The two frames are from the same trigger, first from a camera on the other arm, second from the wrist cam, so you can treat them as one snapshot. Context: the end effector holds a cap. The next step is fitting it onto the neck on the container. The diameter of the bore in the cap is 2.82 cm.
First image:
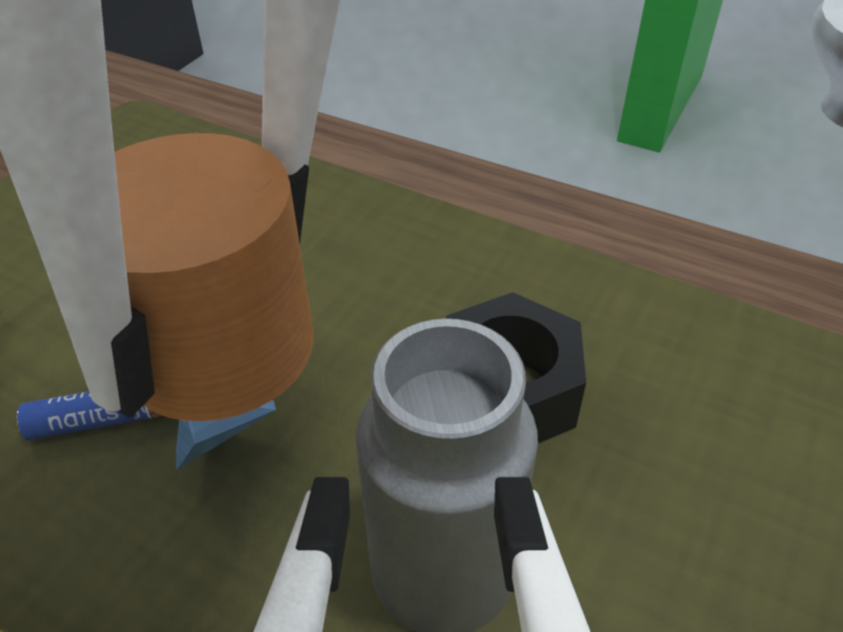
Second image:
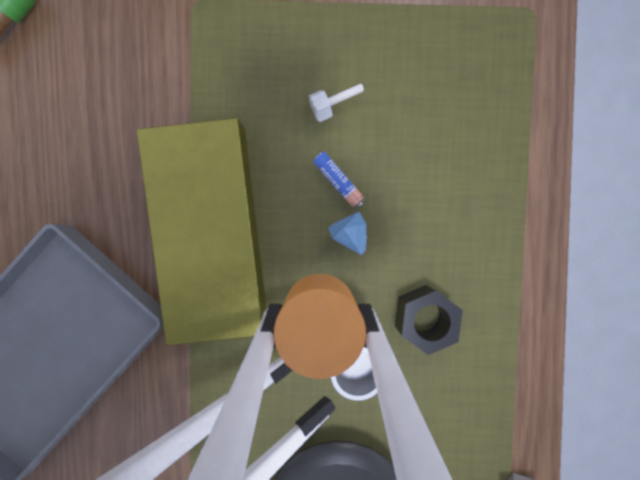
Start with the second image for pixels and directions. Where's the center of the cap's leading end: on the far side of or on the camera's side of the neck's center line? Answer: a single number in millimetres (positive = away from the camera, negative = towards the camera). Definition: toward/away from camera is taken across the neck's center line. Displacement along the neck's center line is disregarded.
-37

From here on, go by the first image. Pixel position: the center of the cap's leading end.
[219, 345]

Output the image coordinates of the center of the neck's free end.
[448, 372]

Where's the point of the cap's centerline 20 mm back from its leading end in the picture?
[193, 258]

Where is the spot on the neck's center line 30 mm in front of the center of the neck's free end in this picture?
[451, 244]

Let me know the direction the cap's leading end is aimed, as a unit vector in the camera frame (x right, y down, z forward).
[0.01, 0.70, 0.71]

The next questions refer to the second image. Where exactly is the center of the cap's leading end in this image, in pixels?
[319, 308]

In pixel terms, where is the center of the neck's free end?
[358, 373]

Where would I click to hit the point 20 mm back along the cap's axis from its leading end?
[319, 323]

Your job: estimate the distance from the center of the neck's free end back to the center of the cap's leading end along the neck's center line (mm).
8

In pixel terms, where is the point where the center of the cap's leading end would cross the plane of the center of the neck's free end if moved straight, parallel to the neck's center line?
[319, 304]

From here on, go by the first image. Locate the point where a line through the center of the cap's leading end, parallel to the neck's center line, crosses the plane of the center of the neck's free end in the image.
[227, 374]
